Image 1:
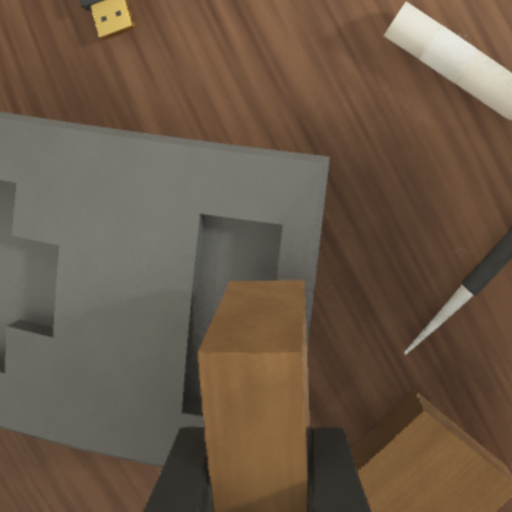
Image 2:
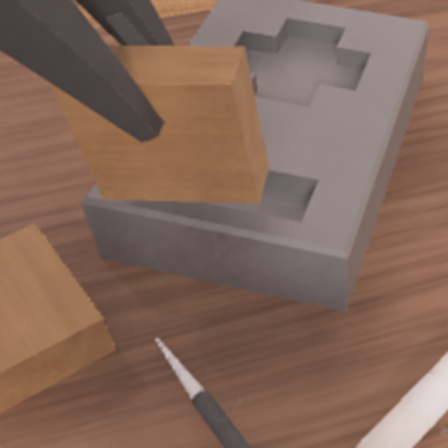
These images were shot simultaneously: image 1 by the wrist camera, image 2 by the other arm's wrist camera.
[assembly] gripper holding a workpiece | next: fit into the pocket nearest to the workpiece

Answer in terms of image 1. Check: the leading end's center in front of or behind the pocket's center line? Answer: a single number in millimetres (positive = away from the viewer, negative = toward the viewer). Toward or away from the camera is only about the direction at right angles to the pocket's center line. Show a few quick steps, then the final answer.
Image 1: leading end at (271, 378), pocket at (229, 323)
Image 2: leading end at (187, 183), pocket at (233, 185)
Let g be the gap along the axis, d the offset away from image 1's camera, and s the offset to the right in image 1
s ≈ 15.1 mm
In image 1 it looks 8.8 mm out along the axis: 0.28 g + 0.95 d - 0.14 s = 8.8
In image 2 it looks 2.5 mm out along the axis: 0.73 g + 0.4 d - 0.55 s = 2.5
Solving: g = 10.1 mm, d = 8.5 mm
Final answer: 8.5
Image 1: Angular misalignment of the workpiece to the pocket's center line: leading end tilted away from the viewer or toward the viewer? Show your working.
If it were straight, the workpiece would be seen about 20° from end-on
It's seen about 26° from end-on
Its rear end leans 26 - 20 = 6° away from the viewer, so its leading end points toward the viewer
Final answer: toward
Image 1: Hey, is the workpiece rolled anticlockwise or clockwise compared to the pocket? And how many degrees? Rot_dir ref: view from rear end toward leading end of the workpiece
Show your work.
Across its leading end, its midline runs from (235, 378) to (307, 378)
Matched to the pocket, that would run from (235, 374) to (307, 382)
So it's rolled about 8° anticlockwise
Final answer: 8° anticlockwise
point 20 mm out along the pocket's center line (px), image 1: (220, 343)
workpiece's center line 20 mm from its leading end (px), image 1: (266, 413)
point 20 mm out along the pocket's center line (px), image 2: (227, 142)
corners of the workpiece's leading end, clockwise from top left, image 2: (119, 163), (269, 166), (259, 204), (102, 199)
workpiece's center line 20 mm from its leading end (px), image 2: (172, 137)
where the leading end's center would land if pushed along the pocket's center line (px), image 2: (191, 203)
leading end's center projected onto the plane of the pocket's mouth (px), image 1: (273, 366)
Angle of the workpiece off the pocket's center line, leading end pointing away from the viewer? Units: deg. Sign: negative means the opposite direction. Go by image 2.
-2
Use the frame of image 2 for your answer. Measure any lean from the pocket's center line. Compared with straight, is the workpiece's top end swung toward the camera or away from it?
The top end is swung away from the camera.
